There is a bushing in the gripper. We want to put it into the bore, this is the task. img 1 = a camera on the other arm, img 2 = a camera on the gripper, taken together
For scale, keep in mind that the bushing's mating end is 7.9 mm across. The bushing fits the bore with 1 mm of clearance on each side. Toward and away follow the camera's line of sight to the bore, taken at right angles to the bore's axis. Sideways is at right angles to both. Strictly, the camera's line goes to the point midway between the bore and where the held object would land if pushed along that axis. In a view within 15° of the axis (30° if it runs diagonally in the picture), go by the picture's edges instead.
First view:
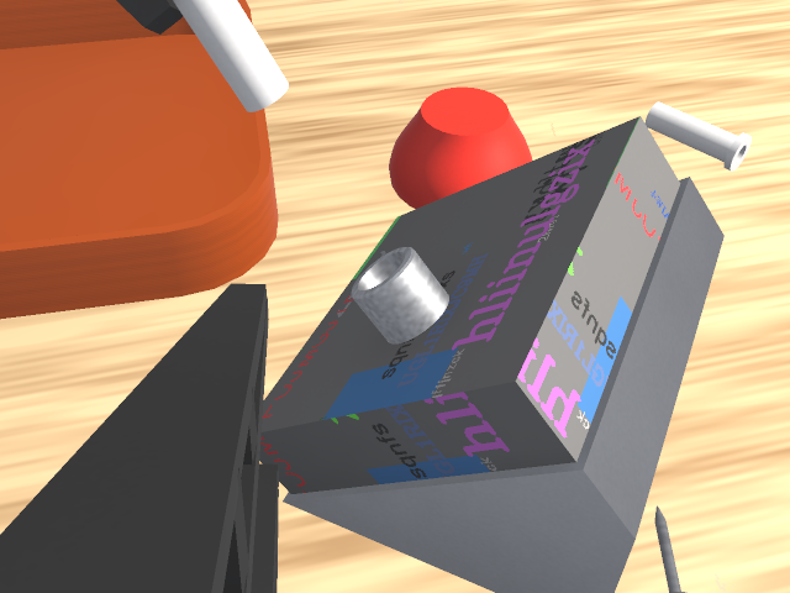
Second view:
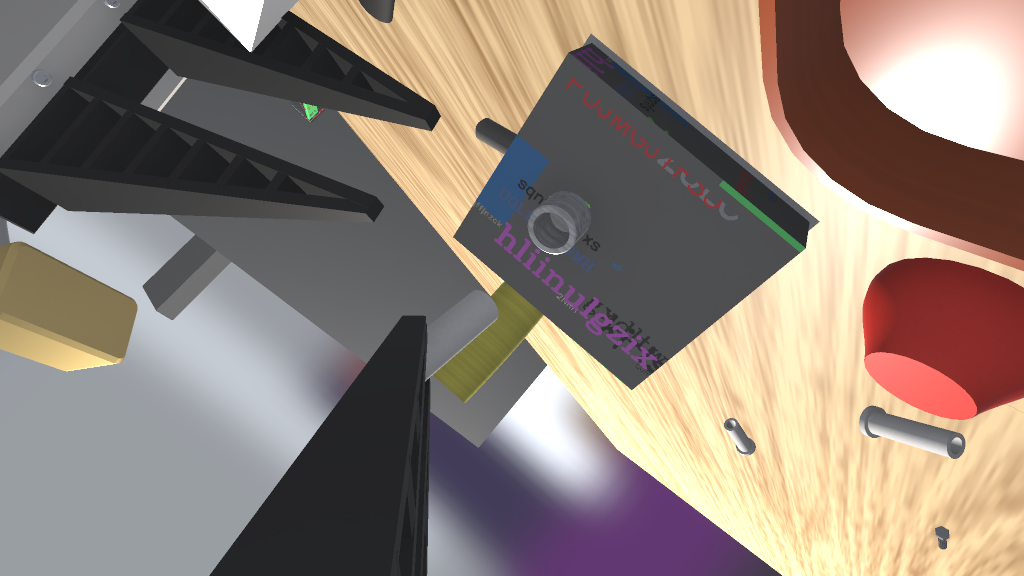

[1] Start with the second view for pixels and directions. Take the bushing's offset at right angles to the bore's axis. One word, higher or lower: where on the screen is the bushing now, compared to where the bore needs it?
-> lower

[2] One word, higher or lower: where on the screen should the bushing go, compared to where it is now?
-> higher

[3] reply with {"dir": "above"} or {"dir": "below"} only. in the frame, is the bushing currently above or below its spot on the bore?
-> {"dir": "below"}

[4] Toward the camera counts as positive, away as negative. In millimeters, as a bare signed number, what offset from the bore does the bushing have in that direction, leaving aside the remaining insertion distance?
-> -2.7

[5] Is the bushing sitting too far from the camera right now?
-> Yes

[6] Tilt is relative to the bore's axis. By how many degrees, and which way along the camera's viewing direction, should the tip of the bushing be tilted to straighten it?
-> 13° away from the camera

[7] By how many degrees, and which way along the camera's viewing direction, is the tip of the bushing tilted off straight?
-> 13° toward the camera

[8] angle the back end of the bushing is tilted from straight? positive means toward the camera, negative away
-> -13°
